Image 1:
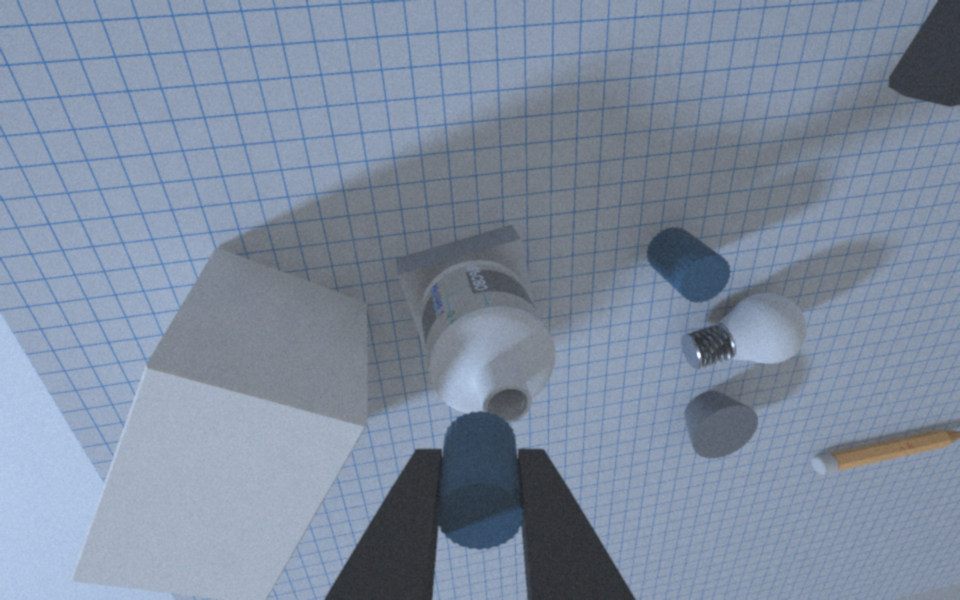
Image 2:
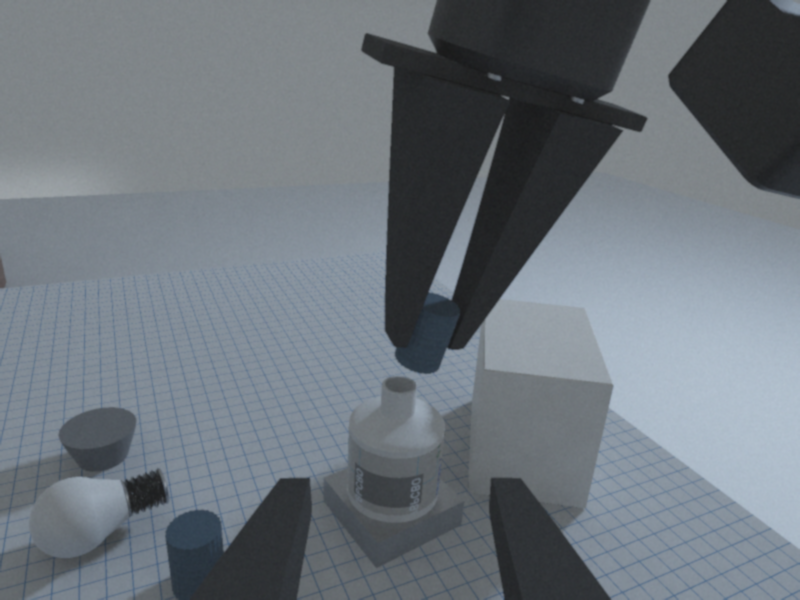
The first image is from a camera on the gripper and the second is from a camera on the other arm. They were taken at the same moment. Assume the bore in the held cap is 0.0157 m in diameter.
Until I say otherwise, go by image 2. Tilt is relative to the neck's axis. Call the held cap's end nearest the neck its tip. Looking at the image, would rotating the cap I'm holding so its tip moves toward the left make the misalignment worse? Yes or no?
Yes
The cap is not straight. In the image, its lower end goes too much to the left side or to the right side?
left
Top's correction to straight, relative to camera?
3° away from the camera.
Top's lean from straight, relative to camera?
3° toward the camera.
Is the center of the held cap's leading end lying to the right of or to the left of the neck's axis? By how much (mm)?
7 mm right
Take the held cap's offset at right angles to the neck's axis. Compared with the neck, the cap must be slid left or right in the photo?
Left
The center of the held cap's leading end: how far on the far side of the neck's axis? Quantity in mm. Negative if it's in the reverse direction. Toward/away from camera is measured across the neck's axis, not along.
+9
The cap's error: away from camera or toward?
Away from the camera.
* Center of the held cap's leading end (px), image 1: [479, 441]
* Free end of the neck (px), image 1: [507, 405]
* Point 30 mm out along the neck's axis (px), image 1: [535, 486]
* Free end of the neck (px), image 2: [399, 384]
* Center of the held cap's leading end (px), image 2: [417, 359]
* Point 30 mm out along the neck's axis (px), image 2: [403, 320]
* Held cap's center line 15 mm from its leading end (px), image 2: [427, 330]
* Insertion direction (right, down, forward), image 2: [-0.06, 0.92, 0.39]
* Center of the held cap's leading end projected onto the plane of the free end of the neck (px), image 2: [415, 375]
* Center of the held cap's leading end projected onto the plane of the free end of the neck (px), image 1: [475, 422]
